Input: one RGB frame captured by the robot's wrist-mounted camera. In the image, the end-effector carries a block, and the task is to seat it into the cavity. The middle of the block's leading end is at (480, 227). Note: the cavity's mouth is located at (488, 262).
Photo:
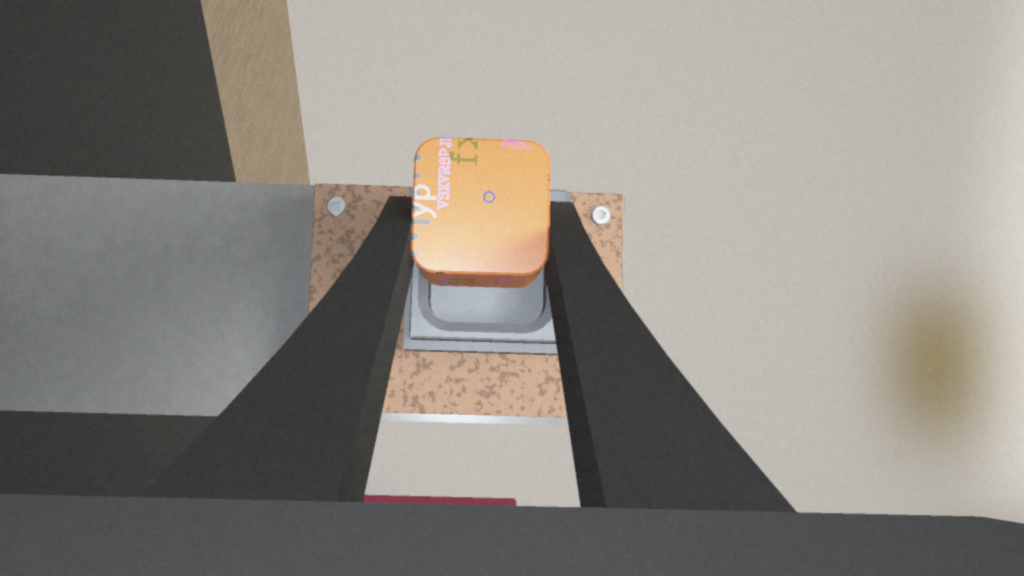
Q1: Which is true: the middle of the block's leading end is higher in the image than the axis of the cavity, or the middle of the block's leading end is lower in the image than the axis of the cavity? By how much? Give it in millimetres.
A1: higher, 5.6 mm
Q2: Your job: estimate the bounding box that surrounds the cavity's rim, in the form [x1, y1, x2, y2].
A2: [426, 202, 549, 324]
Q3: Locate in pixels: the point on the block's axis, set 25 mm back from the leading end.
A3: (481, 205)
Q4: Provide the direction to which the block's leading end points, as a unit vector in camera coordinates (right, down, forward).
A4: [-0.04, 0.09, 1.00]
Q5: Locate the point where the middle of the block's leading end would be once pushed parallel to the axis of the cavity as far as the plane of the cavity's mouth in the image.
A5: (480, 235)
